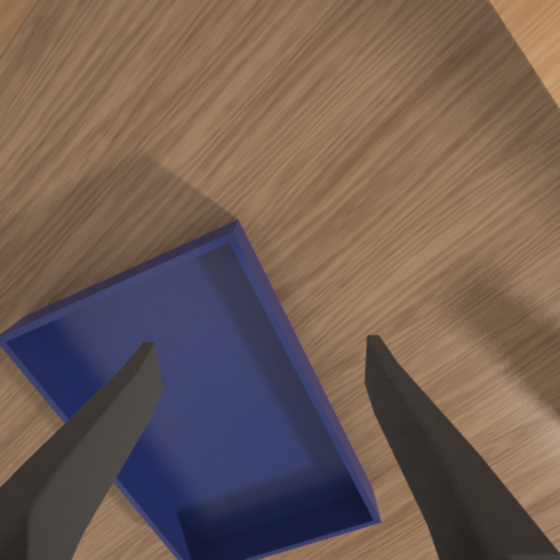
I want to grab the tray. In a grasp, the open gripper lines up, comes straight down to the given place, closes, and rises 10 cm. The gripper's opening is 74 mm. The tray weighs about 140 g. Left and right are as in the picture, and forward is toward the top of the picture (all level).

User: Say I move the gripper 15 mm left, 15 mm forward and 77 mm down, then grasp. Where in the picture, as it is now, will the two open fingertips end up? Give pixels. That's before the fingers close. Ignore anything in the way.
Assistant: [168, 257] and [309, 252]

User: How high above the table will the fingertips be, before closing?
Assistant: 10 mm

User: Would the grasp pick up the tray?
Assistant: No.
